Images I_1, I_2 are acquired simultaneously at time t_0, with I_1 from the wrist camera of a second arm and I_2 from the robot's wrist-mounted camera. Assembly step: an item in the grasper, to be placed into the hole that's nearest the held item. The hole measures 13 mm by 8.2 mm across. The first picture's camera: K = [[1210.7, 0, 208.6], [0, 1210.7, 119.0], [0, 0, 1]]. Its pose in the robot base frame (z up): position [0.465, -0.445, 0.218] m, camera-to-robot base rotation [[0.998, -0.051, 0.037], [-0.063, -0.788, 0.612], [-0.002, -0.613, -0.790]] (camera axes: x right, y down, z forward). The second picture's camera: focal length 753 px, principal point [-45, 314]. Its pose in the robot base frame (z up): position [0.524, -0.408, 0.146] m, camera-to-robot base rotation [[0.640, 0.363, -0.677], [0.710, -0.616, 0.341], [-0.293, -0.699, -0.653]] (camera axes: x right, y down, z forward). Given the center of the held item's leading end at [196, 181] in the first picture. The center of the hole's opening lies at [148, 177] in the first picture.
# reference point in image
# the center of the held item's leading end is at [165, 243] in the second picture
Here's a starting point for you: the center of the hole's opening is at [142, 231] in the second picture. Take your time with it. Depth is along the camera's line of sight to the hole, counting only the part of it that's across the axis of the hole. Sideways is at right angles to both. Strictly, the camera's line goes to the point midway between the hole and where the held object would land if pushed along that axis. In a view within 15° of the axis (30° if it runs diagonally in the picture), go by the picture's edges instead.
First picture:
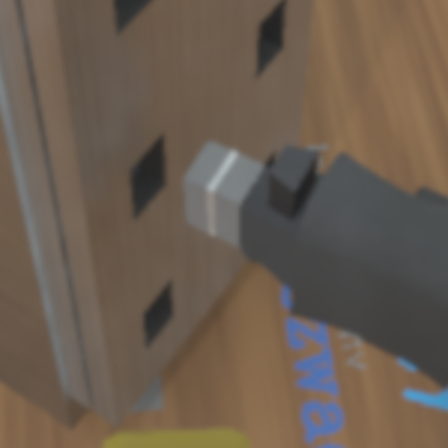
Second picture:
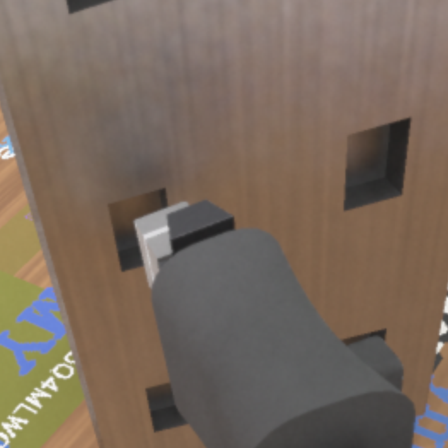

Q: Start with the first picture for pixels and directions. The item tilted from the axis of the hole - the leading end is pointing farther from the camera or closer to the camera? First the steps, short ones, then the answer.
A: If it were straight, the item would be seen about 71° from end-on
It's seen about 73° from end-on
Its rear end leans 73 - 71 = 2° farther from the camera, so its leading end points closer to the camera
Answer: closer
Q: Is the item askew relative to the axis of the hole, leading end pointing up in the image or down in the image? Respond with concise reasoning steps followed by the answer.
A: Leading end at [196, 181]
30 mm back along its center line: [392, 271]
If it were straight, that would be at [383, 286]
The difference has a component of 17.9 px up in the image
At about 7.53 px/mm, that's 17.9 / 7.53 = 2.4 mm
Its rear end leans asin(2.4 / 30) = 5° that way, so its leading end points down in the image
Answer: down
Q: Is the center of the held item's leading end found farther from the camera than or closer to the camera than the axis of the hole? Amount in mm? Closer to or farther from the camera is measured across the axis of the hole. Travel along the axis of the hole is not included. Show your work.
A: The first picture: leading end at [196, 181], hole at [148, 177]
The second picture: leading end at [165, 243], hole at [142, 231]
Let g be the gap along the axis, d the offset away from the first picture's camera, and s the offset downward in the first picture
s ≈ -2.9 mm
In the first picture it looks 6.1 mm out along the axis: 0.93 g + 0.37 d = 6.1
In the second picture it looks 2.6 mm out along the axis: 0.64 g + 0.73 d + 0.25 s = 2.6
Solving: g = 7.3 mm, d = -1.8 mm
Answer: closer, 1.8 mm
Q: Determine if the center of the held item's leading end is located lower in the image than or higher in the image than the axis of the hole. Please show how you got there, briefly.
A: Leading end at [196, 181], hole at [148, 177]
Gap along the axis ≈ 7.3 mm
Pushed straight in, it lands at [154, 158]
Its miss has a component of 20.2 px up in the image
Scale that way ≈ 6.98 px/mm
Offset = 20.2 / 6.98 = 2.9 mm
Answer: higher
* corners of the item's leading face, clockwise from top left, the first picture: [207, 141], [209, 185], [186, 220], [183, 177]
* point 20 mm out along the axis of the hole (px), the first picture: [265, 244]
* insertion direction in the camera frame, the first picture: [-0.83, -0.45, 0.35]
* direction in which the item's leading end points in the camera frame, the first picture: [-0.87, -0.38, 0.30]
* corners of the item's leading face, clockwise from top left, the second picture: [134, 220], [183, 201], [194, 264], [148, 281]
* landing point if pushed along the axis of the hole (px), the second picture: [151, 212]
